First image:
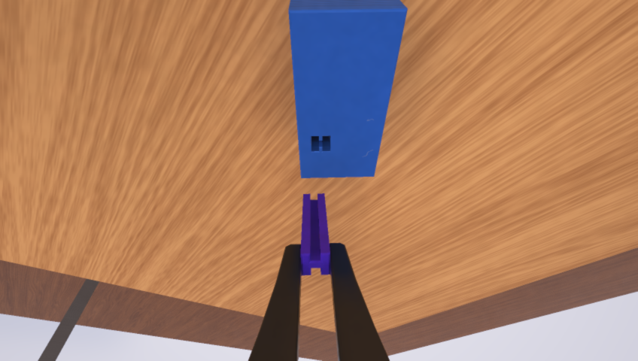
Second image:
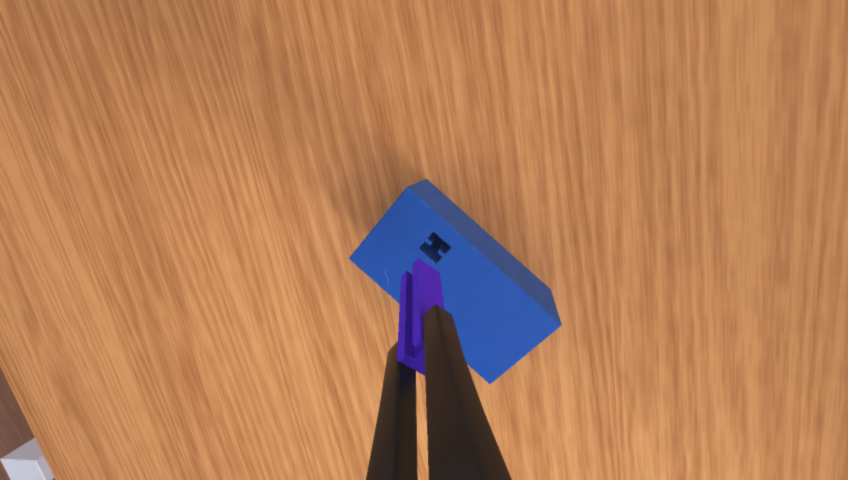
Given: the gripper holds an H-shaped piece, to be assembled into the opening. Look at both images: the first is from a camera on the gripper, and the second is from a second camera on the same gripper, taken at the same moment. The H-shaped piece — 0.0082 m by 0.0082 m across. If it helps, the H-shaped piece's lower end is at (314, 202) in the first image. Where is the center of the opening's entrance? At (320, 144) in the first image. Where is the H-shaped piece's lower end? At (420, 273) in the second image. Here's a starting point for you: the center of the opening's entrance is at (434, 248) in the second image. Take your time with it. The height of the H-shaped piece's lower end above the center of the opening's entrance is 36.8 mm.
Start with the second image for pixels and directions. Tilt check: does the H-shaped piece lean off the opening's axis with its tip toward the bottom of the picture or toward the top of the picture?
Up
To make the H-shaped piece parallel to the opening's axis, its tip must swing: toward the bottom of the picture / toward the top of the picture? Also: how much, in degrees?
12° down
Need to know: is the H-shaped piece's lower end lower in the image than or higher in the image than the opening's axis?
Higher
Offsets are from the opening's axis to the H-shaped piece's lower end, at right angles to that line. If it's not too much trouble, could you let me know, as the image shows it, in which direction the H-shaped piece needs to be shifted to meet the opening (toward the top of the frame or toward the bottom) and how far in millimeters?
Toward the bottom of the frame, 2.5 mm
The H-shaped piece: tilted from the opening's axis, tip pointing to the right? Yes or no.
No
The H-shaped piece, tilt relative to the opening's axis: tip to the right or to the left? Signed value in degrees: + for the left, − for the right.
14
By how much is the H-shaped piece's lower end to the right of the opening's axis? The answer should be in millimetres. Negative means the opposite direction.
2.8
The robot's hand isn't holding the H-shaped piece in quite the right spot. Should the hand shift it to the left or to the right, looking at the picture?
It should shift it to the left.
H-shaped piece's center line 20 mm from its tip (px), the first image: (314, 234)
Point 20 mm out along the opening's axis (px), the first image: (322, 172)
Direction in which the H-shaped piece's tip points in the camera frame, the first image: [-0.03, -0.45, 0.89]
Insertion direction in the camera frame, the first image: [-0.03, -0.72, 0.70]
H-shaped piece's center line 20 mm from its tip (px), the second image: (422, 317)
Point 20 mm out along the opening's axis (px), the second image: (423, 263)
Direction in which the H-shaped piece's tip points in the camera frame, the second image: [-0.03, -0.45, 0.89]
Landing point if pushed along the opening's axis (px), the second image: (441, 242)
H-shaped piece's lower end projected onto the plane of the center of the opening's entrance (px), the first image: (313, 143)
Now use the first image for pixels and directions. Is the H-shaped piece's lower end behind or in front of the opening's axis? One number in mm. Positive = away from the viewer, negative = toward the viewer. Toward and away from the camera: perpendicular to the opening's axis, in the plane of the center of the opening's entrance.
-0.5
